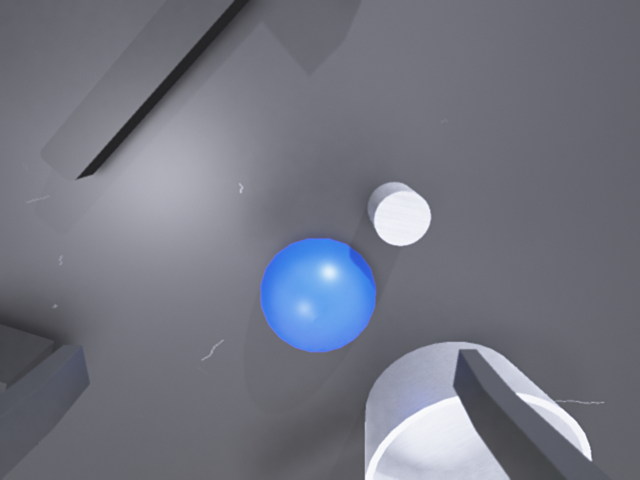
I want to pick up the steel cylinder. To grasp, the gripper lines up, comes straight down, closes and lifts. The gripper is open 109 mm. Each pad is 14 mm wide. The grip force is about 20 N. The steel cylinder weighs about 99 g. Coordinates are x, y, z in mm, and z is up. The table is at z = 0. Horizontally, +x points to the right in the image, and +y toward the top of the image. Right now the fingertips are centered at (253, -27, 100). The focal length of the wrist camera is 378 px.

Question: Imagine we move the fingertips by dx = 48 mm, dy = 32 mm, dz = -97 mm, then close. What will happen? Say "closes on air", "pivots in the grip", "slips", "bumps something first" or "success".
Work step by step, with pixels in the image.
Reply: Open fingertips: (276, 189) and (487, 194)
Their height above the table: 3 mm
Way in: clear.
The fingers overlap it by 20 mm from their tips.
Width at the pads: 25 mm
Once gripped, the pads press on it about 10° from head-on.
Weight: about 99 g
Center of mass: (397, 212), 8 mm horizontally from the middle of where it's gripped
The pads can hold that.
Answer: success

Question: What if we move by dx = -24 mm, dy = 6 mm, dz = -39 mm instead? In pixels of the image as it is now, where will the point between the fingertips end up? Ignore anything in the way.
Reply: (220, 289)

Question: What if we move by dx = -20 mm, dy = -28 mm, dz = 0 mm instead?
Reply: (215, 439)

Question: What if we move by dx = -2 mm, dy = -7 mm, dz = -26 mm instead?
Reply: (276, 335)

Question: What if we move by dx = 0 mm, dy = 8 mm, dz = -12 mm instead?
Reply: (276, 321)

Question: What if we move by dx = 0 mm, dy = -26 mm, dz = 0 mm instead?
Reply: (276, 435)

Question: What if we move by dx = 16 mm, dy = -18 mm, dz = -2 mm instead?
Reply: (325, 409)

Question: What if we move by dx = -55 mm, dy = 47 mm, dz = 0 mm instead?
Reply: (46, 214)
